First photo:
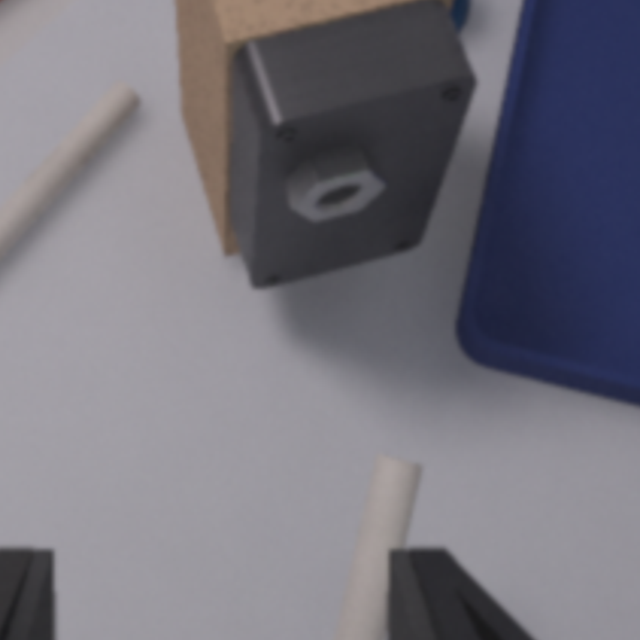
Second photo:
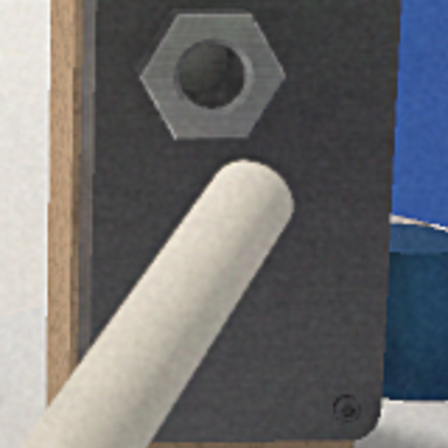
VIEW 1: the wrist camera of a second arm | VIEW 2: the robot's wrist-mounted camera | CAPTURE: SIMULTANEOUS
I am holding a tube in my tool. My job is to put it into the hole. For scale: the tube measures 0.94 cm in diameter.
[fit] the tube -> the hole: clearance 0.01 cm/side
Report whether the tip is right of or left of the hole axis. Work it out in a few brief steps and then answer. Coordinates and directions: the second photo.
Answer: Tip at (252, 198), hole at (213, 77)
Gap along the axis ≈ 55.3 mm
Pushed straight in, it lands at (176, 104)
Its miss has a component of 36.8 px left
Scale that way ≈ 6.88 px/mm
Offset = 36.8 / 6.88 = 5.3 mm
Answer: left
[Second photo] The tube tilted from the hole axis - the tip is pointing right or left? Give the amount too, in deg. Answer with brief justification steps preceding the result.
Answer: Tip at (252, 198)
30 mm back along its center line: (152, 345)
If it were straight, that would be at (314, 276)
The difference has a component of 149.2 px left
At about 10.3 px/mm, that's 149.2 / 10.3 = 14.5 mm
Its back end leans asin(14.5 / 30) = 29° that way, so its tip points right
Answer: 29° right
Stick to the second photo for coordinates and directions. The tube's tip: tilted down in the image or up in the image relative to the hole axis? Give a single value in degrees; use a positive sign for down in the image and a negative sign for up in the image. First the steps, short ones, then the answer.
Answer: Tip at (252, 198)
30 mm back along its center line: (152, 345)
If it were straight, that would be at (314, 276)
The difference has a component of 85.8 px down in the image
At about 9.91 px/mm, that's 85.8 / 9.91 = 8.7 mm
Its back end leans asin(8.7 / 30) = 17° that way, so its tip points up in the image
Answer: -17
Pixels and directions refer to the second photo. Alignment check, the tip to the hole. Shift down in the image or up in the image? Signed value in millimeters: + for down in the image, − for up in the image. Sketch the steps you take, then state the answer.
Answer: Tip at (252, 198), hole at (213, 77)
Gap along the axis ≈ 55.3 mm
Pushed straight in, it lands at (176, 104)
Its miss has a component of 26.9 px down in the image
Scale that way ≈ 6.78 px/mm
Offset = 26.9 / 6.78 = 4.0 mm
Answer: -4.0
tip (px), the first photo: (399, 459)
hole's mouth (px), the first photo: (340, 197)
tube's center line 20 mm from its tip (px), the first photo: (376, 561)
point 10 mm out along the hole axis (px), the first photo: (355, 239)
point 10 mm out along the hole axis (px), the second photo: (226, 90)
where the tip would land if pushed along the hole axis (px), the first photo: (315, 212)
